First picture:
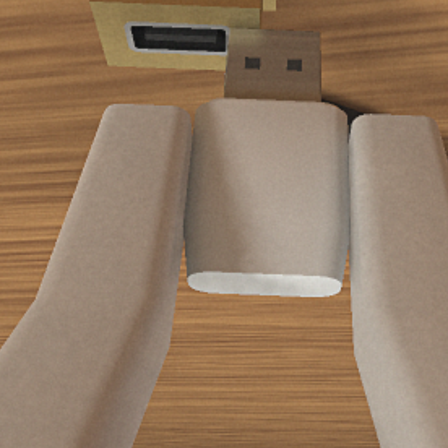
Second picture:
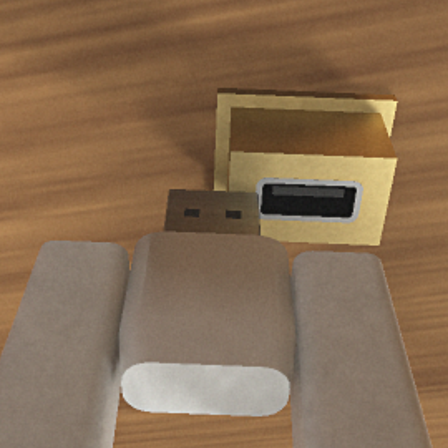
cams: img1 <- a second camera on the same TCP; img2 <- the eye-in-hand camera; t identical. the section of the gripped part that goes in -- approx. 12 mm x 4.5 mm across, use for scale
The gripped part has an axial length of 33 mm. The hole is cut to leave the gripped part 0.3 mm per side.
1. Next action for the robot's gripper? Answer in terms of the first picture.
Shift the gripped part 12.6 mm left and 2.1 mm farther from the camera. Then push it straight in.
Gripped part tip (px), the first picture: [274, 38]
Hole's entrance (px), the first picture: [179, 38]
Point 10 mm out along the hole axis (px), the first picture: [171, 101]
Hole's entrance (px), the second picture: [308, 200]
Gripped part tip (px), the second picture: [213, 203]
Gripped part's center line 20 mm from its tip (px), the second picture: [209, 301]
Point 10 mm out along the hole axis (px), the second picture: [314, 244]
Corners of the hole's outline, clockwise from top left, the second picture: [262, 182], [357, 186], [351, 218], [260, 214]
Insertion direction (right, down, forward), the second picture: [0.02, -0.58, 0.81]
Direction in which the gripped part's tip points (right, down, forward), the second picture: [0.02, -0.58, 0.81]
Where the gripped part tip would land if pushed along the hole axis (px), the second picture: [213, 203]
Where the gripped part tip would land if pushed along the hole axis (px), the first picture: [274, 38]
